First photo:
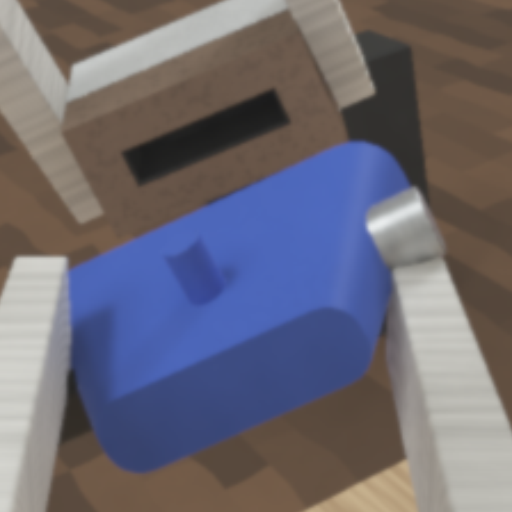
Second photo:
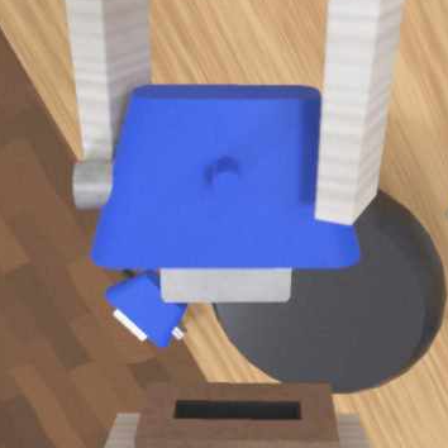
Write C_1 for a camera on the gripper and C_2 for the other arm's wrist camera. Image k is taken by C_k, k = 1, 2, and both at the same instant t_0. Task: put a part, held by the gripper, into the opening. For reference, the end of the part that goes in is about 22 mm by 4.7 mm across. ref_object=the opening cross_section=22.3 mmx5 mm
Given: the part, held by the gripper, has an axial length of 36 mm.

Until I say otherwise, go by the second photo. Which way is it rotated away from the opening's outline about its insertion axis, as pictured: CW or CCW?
CCW
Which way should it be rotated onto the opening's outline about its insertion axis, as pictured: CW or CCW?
CW
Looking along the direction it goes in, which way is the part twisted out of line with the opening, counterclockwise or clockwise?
It's twisted 3° counterclockwise out of line.
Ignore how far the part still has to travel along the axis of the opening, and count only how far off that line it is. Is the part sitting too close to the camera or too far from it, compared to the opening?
Too far
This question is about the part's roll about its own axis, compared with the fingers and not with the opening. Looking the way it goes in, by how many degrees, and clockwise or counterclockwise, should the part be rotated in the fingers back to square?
It should be rotated 26° clockwise back to square.
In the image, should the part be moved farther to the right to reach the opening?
Yes
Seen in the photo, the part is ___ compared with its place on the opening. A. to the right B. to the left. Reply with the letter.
B
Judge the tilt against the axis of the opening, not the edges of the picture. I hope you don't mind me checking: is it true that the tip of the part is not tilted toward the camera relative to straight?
Yes
